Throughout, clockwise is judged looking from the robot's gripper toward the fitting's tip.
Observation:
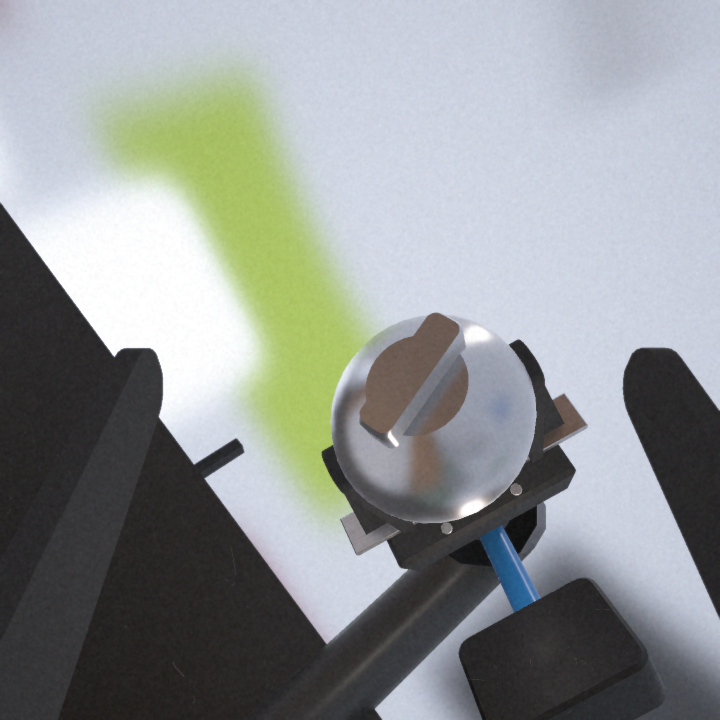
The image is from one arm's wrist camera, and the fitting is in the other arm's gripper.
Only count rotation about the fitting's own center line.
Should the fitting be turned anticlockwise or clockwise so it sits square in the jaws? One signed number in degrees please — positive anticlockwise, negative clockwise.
26.5
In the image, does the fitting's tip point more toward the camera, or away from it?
toward
